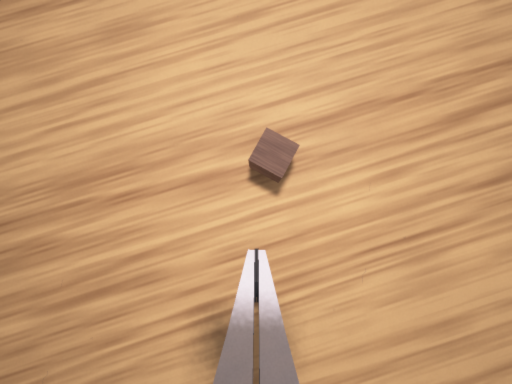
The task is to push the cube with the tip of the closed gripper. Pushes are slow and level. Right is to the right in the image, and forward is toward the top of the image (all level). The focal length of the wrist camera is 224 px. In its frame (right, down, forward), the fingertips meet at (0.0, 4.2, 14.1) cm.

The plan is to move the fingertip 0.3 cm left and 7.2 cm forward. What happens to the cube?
It slides, and turns clockwise by about 50° (seen from above).
